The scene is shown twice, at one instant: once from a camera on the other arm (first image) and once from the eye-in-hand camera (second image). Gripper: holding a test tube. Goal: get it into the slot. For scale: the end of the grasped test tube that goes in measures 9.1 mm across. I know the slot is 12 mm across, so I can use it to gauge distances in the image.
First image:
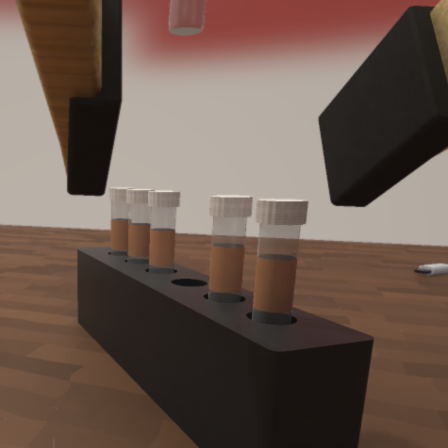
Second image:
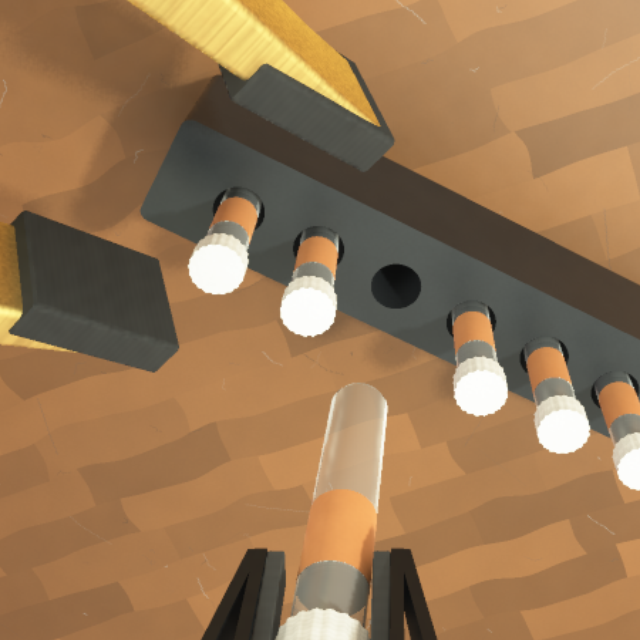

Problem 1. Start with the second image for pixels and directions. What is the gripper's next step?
Swing the test tube's rear end 2.9° right, pivoting on its leading end. Move the test tube 6.3 mm right and 17.3 mm farther from the camera. Then slide it straight in.
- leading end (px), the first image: [185, 31]
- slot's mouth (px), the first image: [188, 282]
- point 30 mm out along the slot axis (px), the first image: [193, 192]
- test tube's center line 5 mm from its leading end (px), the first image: [187, 10]
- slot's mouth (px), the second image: [396, 286]
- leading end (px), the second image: [359, 404]
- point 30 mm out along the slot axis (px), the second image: [395, 354]
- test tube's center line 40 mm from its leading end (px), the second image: [331, 596]
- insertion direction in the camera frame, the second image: [0.00, -0.35, 0.94]
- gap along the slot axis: 72.9 mm
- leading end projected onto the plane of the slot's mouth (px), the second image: [371, 219]
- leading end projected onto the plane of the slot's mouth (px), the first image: [174, 294]
